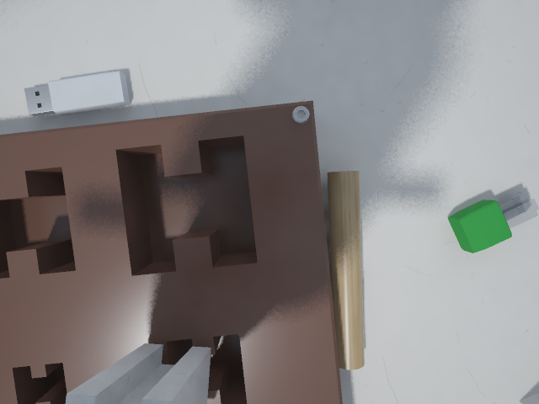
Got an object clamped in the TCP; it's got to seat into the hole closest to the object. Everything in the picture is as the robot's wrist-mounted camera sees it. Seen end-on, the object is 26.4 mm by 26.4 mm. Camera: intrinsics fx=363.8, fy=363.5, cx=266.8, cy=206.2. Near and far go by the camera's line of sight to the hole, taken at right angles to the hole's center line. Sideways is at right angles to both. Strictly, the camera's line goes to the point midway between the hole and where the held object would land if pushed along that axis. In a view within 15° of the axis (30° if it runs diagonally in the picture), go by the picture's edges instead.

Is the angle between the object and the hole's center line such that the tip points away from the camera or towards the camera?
Away

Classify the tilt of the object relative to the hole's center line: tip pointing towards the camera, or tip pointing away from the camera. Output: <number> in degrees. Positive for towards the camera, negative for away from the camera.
-9.9

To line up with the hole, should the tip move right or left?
Right

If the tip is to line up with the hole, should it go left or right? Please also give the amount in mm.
10.5 mm right

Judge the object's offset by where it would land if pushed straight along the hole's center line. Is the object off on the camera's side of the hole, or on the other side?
the other side

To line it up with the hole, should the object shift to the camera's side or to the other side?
the camera's side

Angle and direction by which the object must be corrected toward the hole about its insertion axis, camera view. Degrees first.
8.9° counterclockwise
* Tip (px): (174, 380)
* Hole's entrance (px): (206, 373)
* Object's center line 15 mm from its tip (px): (162, 395)
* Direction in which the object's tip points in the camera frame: [0.03, 0.14, 0.99]
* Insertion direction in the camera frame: [0.01, -0.05, 1.00]
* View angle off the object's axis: 22.6 degrees
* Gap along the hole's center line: 5.0 mm
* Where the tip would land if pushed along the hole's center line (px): (178, 374)
